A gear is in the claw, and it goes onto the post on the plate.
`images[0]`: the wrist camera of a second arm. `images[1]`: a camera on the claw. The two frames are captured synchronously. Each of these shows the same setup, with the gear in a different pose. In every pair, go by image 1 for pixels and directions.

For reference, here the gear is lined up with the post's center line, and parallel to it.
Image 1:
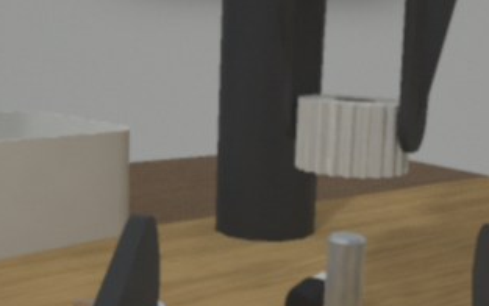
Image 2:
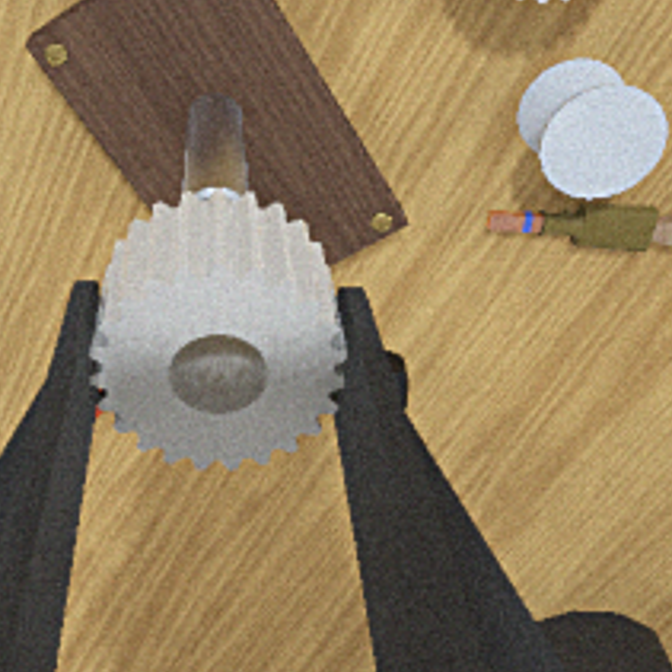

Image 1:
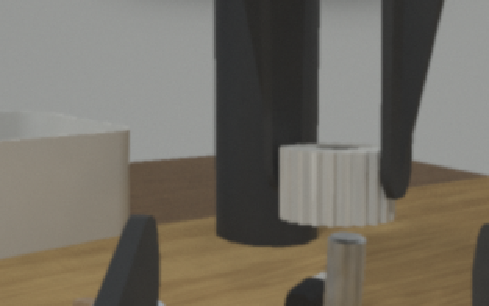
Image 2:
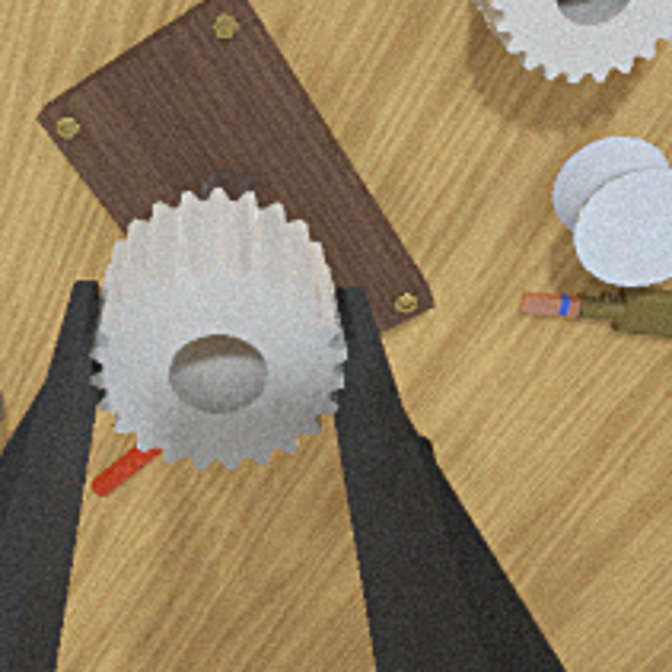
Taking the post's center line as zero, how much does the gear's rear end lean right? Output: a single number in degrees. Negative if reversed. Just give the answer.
-2.6
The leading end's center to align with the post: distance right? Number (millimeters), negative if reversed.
3.8
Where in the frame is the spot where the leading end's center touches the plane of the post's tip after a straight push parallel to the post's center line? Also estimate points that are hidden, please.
(335, 242)

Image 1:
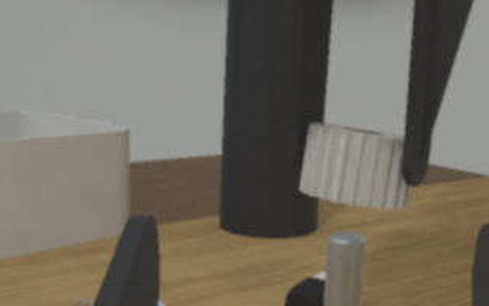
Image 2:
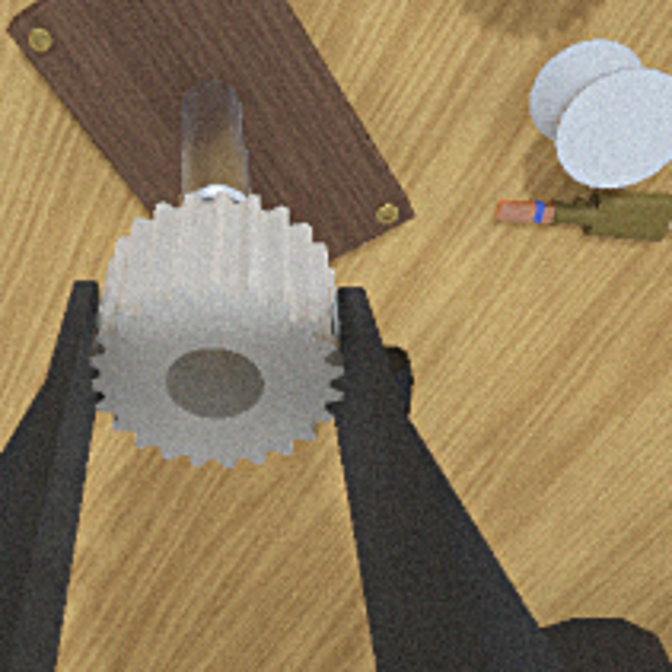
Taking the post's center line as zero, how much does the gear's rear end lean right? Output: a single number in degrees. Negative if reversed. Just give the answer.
5.5
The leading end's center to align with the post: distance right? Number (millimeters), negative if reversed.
-1.4
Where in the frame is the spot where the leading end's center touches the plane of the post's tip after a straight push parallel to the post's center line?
(351, 233)

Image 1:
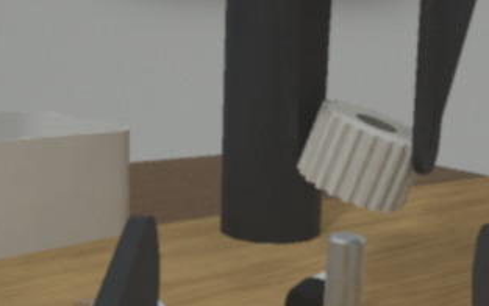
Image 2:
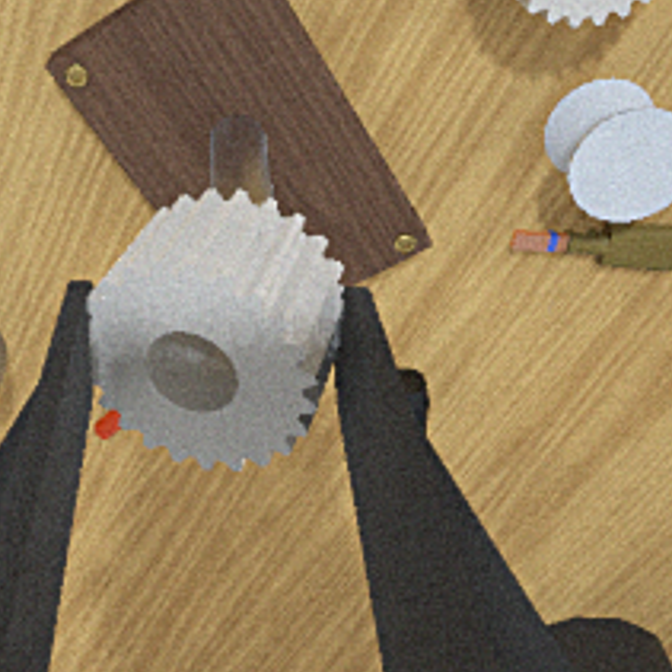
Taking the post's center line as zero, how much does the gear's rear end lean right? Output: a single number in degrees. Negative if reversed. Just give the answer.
18.2
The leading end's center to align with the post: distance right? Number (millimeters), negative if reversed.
-0.2
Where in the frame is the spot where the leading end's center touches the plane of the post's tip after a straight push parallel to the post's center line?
(347, 239)

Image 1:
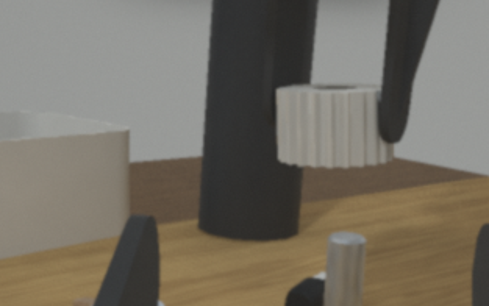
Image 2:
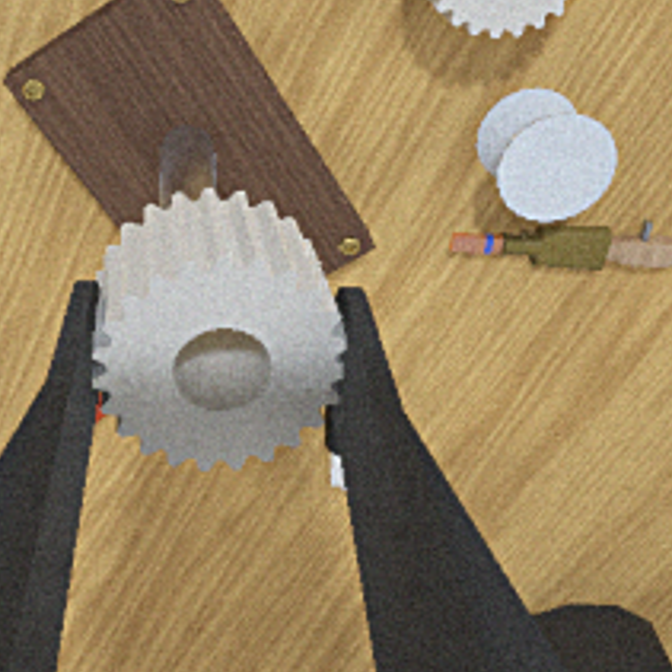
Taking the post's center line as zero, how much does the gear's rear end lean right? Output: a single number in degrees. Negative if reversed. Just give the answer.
-3.6
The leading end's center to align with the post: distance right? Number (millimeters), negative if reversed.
5.5
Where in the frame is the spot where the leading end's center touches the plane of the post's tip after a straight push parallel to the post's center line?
(330, 240)
